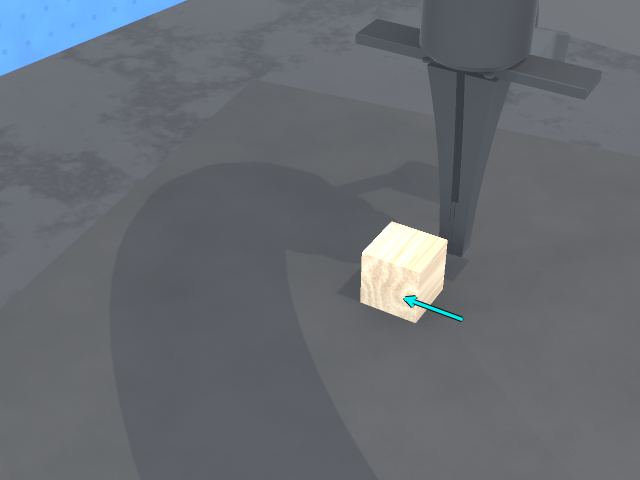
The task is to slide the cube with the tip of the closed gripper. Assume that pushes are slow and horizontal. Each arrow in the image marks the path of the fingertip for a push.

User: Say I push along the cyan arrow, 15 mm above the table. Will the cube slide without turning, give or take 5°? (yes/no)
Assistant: no
